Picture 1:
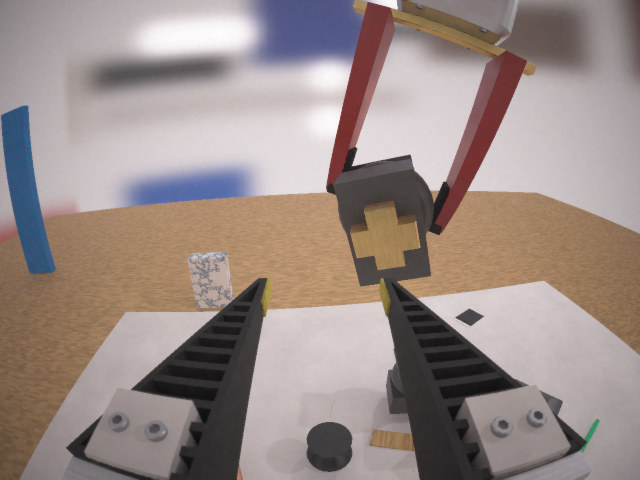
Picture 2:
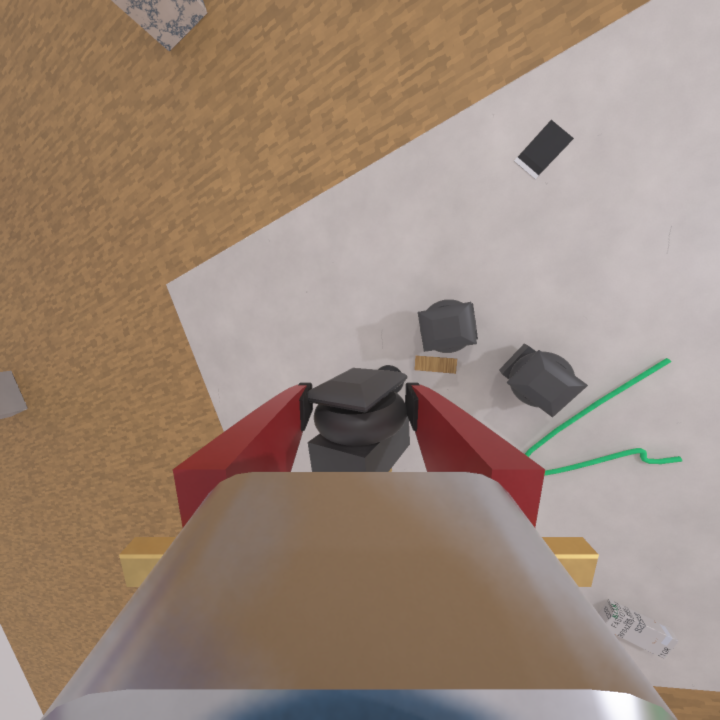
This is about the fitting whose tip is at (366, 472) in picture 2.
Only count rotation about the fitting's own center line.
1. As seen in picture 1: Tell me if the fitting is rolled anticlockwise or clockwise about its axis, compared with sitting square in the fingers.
anticlockwise
